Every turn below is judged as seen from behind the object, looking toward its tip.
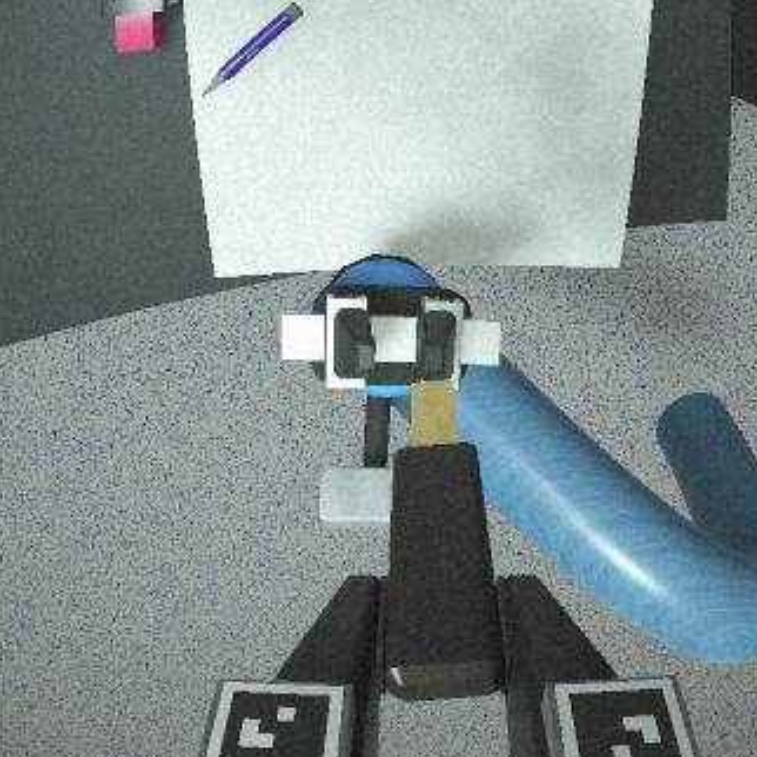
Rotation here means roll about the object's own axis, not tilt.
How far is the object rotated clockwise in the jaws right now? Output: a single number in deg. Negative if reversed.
-5
